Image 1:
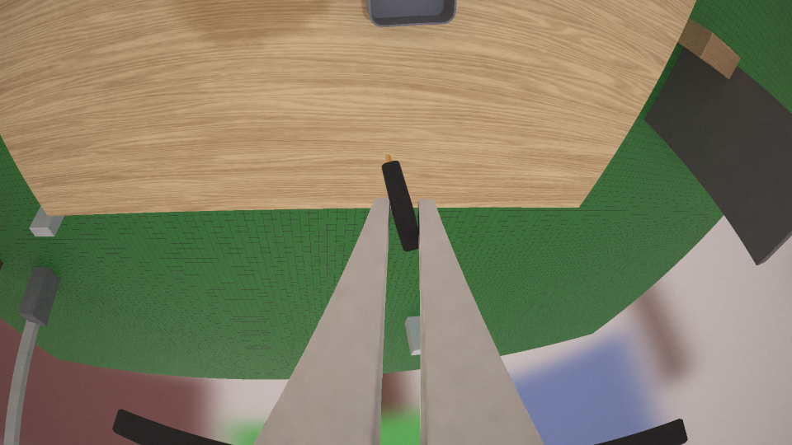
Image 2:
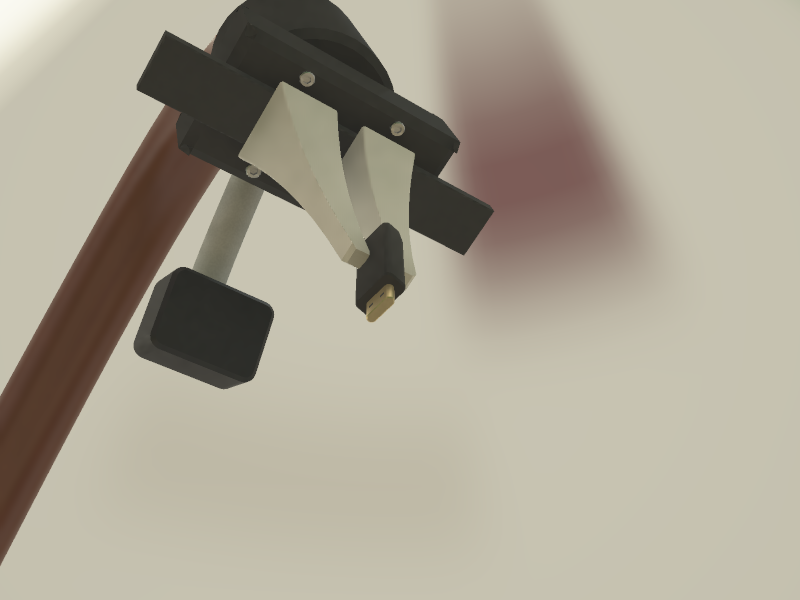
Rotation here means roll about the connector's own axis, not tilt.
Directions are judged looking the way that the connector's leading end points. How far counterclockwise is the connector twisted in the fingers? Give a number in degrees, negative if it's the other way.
11
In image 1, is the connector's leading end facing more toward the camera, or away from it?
Away
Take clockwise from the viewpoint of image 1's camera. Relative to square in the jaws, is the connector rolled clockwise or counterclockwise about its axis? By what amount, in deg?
Counterclockwise, 11°
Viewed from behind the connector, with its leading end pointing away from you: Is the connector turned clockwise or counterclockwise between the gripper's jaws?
Counterclockwise
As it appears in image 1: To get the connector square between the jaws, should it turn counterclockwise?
No
